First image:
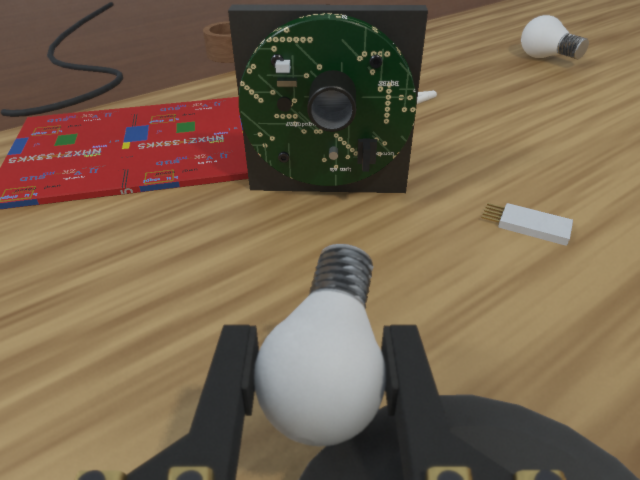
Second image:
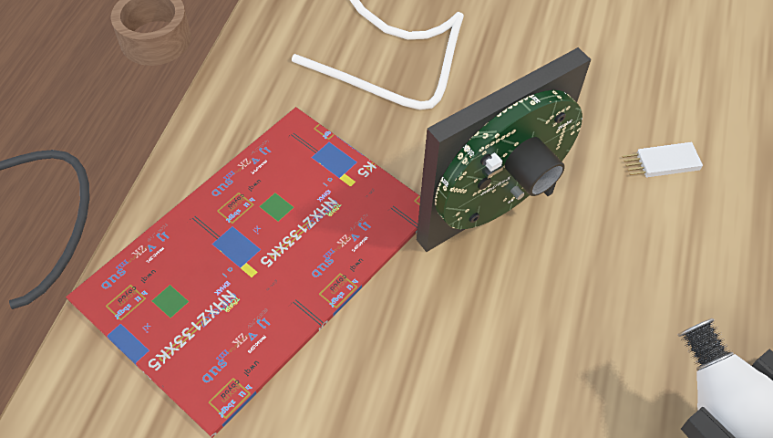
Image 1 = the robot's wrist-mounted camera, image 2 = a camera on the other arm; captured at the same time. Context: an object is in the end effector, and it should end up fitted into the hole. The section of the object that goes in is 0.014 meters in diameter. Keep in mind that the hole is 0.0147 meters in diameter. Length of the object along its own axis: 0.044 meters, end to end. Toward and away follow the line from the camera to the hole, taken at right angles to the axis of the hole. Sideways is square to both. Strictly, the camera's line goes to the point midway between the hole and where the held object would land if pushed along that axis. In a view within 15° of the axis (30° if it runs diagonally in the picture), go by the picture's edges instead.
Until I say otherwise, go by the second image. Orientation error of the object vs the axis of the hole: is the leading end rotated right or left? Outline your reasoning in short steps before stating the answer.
Leading end at (694, 325)
30 mm back along its center line: (740, 406)
If it were straight, that would be at (760, 394)
The difference has a component of 23.2 px left
At about 3.02 px/mm, that's 23.2 / 3.02 = 7.7 mm
Its tail end leans asin(7.7 / 30) = 15° that way, so its leading end points right
Answer: Right

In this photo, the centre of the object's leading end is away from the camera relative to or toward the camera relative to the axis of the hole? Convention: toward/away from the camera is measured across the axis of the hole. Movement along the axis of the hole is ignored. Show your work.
The second image: leading end at (694, 325), hole at (547, 180)
The first image: leading end at (346, 259), hole at (331, 110)
Let g be the gap along the axis, d the offset away from the second image's camera, and s the offset to the right in the second image
s ≈ 2.3 mm
In the second image it looks 72.0 mm out along the axis: 0.94 g + 0.35 d = 72.0
In the first image it looks 35.7 mm out along the axis: 0.42 g + 0.74 d - 0.52 s = 35.7
Solving: g = 73.6 mm, d = 8.1 mm
Answer: Away

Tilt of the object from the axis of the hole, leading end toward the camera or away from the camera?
Toward
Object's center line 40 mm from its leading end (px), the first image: (310, 418)
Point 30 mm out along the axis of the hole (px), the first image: (328, 152)
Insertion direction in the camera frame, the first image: [0.05, -0.64, 0.77]
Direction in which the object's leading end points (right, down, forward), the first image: [0.21, -0.77, 0.60]
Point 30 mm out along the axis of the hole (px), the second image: (600, 236)
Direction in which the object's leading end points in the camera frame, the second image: [-0.40, -0.87, 0.30]
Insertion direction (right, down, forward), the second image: [-0.56, -0.70, 0.44]
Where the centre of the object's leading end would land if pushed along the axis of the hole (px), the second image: (556, 181)
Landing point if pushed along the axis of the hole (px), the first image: (347, 123)
